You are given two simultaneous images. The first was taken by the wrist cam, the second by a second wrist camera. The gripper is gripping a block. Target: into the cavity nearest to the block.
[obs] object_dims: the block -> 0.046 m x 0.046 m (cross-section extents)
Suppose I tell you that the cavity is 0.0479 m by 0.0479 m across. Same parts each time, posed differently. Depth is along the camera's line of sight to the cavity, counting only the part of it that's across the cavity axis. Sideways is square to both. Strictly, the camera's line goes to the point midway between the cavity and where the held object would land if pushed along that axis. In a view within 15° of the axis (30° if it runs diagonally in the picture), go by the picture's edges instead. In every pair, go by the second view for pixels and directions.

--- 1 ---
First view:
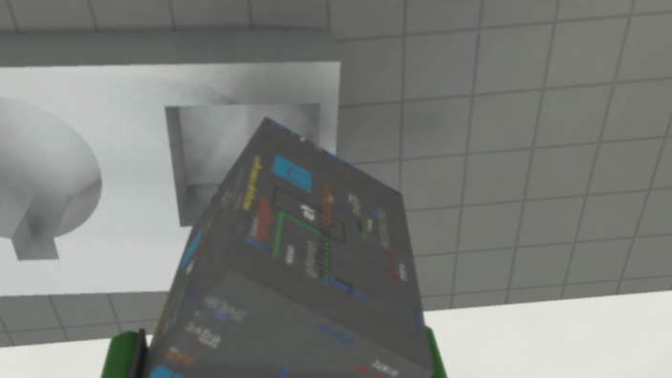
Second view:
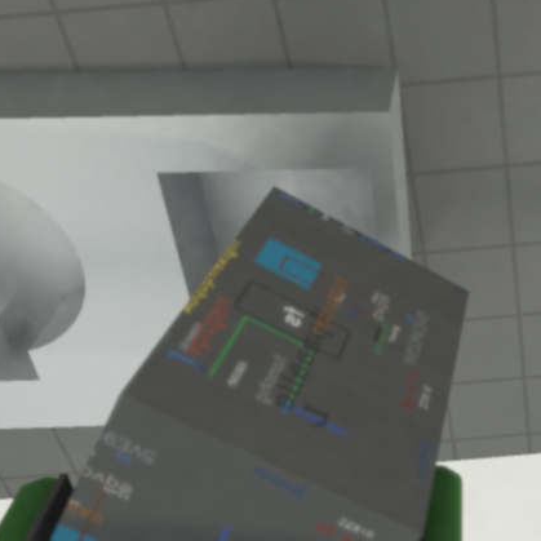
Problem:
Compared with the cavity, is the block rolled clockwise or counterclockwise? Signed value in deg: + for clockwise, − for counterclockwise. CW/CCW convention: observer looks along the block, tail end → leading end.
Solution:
31
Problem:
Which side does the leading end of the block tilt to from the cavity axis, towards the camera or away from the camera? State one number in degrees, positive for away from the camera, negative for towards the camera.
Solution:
1

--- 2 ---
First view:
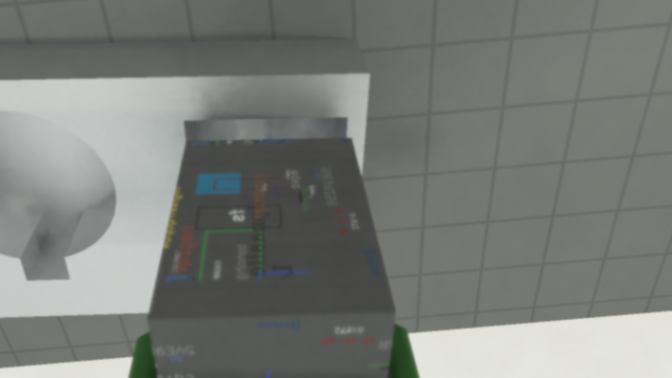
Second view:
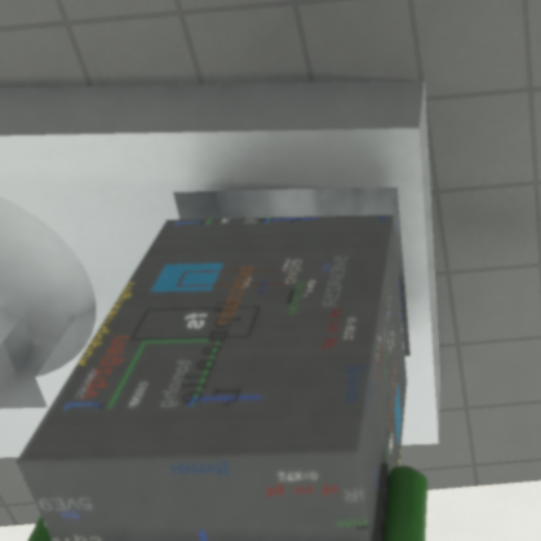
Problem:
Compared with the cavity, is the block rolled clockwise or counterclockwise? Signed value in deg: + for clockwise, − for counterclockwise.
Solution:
0
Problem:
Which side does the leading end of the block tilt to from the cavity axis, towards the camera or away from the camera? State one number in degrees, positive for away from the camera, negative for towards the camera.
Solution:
0

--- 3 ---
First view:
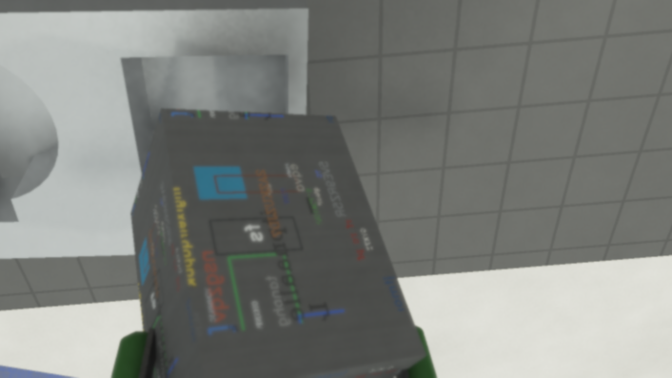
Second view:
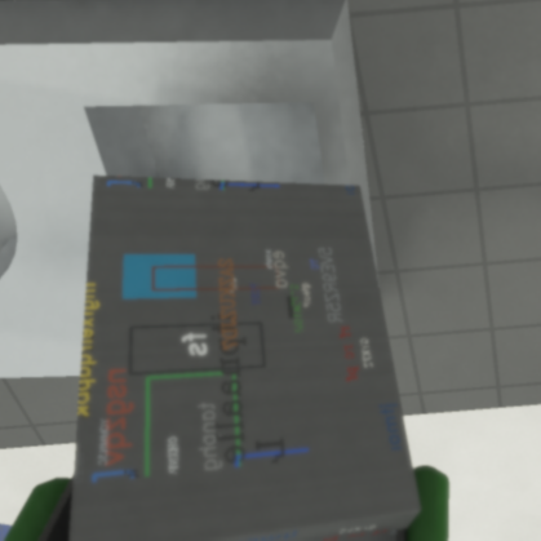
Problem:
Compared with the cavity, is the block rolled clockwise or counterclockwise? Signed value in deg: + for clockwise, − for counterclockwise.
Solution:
18
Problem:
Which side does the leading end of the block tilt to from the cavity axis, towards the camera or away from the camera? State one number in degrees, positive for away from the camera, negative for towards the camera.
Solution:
-11

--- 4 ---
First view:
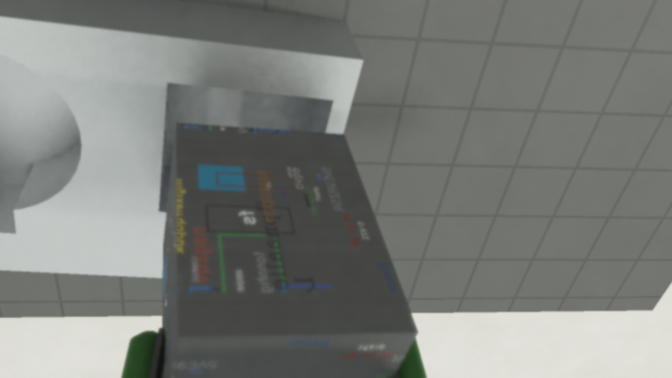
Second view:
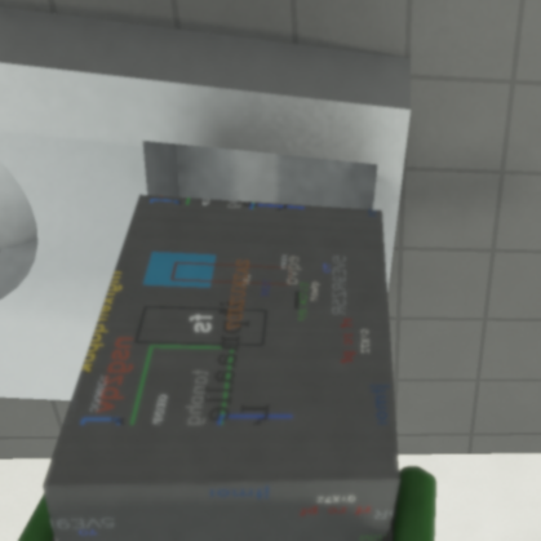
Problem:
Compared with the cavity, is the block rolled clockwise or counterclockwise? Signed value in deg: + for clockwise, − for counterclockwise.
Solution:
1
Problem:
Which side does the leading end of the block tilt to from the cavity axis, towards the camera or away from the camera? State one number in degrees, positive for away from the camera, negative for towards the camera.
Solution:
-3

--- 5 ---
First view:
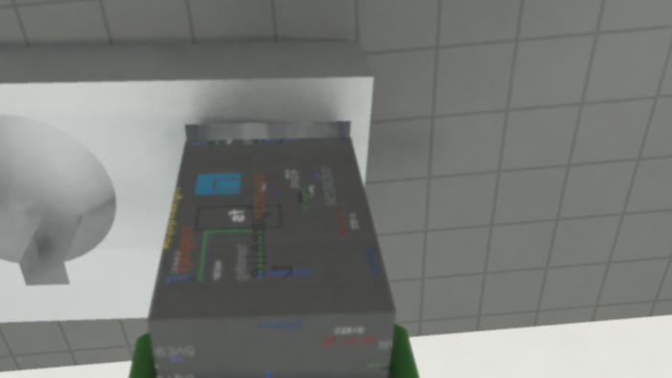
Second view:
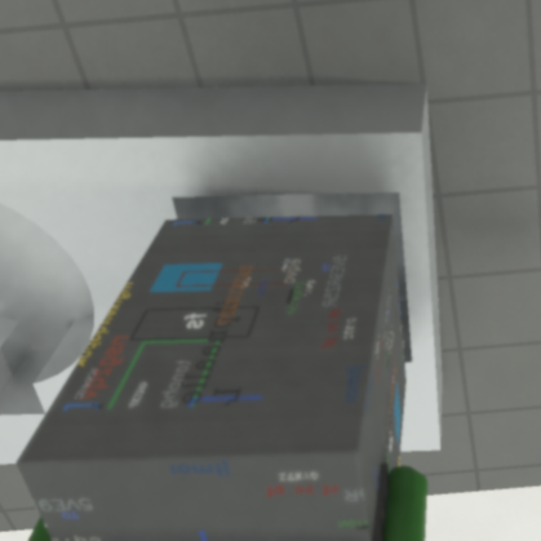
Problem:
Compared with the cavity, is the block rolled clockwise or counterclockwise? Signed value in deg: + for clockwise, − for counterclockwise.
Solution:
0
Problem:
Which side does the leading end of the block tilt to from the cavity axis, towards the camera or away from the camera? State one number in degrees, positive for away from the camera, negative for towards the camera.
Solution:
0
